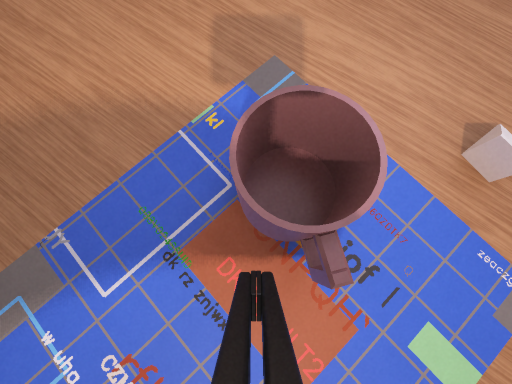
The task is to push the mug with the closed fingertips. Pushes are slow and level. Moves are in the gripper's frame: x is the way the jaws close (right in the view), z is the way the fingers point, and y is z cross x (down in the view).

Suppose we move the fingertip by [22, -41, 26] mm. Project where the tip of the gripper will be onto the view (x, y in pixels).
[295, 190]

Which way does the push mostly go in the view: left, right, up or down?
up

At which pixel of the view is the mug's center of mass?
[297, 187]

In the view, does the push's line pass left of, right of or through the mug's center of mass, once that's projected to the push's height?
Through it

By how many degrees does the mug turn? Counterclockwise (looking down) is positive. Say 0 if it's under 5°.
0

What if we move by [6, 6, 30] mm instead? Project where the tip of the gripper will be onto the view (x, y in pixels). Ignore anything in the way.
[265, 260]

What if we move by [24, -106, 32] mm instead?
[302, 62]

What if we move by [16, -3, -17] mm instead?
[293, 302]

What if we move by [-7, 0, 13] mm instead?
[243, 268]

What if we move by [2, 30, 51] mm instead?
[259, 270]

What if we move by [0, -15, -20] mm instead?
[256, 285]

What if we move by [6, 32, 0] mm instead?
[268, 331]

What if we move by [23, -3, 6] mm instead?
[299, 269]
